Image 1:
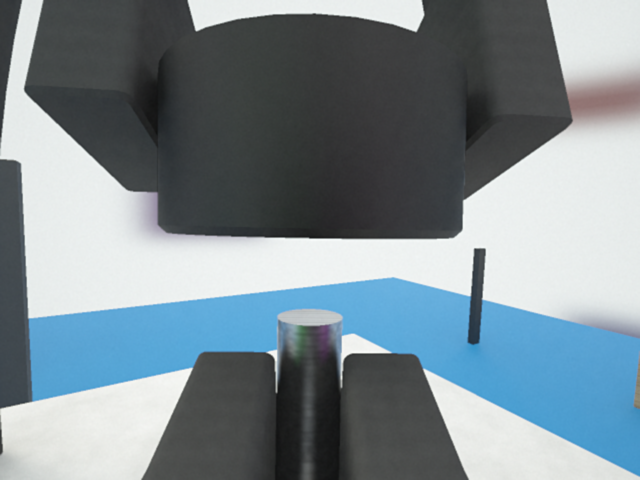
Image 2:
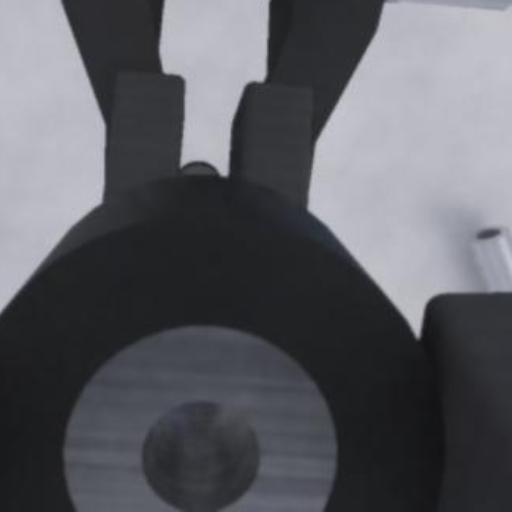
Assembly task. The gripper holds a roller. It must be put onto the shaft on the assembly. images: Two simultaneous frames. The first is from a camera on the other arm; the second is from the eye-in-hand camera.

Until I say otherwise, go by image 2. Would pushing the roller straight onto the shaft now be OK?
Yes. It's lined up and straight, so push it straight on.
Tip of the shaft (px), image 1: (310, 316)
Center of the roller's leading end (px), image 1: (311, 234)
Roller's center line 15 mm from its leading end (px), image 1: (313, 110)
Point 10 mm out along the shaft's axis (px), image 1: (311, 235)
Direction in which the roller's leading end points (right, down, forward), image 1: [-0.02, 1.00, 0.04]
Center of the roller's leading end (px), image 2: (199, 345)
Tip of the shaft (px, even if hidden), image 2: (199, 303)
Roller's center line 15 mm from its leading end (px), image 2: (200, 444)
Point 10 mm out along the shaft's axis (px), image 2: (199, 344)
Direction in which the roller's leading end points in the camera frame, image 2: [-0.02, -0.10, 0.99]
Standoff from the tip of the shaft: 10.2 mm
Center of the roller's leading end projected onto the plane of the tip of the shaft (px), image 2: (199, 303)
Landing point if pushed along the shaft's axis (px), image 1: (310, 316)
